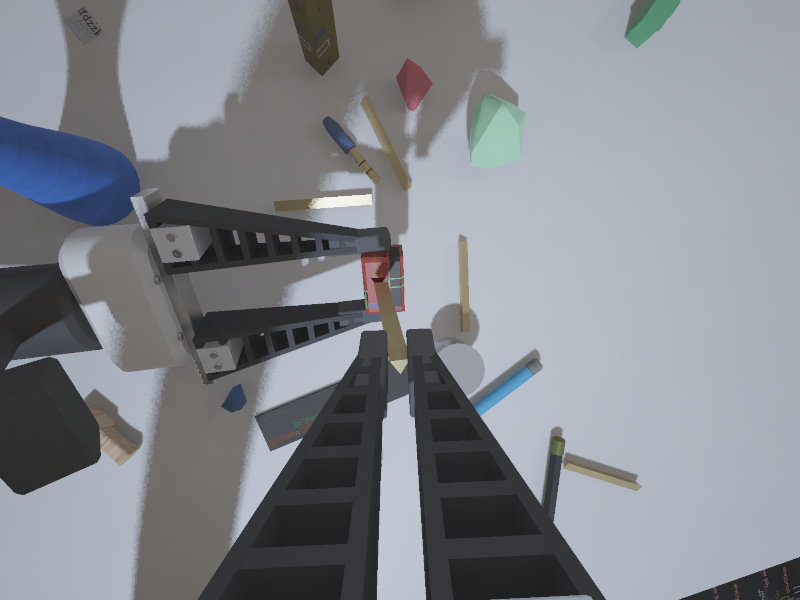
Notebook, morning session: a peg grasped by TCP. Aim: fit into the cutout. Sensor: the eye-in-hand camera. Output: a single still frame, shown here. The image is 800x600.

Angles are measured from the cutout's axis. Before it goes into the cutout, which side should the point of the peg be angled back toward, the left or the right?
It should be angled back toward the right.
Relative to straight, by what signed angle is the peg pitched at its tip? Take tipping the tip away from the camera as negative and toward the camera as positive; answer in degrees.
-2°
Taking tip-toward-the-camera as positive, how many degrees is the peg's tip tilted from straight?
-2 degrees
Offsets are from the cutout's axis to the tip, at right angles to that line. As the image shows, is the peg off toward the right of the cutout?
Yes
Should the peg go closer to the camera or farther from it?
Farther
